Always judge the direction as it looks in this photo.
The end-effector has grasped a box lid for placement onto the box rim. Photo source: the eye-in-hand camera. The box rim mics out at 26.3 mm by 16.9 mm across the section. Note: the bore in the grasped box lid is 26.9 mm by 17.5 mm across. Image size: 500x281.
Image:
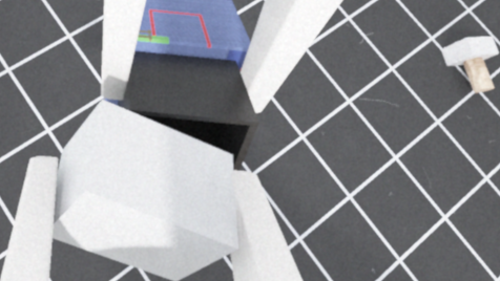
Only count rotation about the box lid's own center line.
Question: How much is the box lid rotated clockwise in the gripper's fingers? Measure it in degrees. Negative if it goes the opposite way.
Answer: 19.3
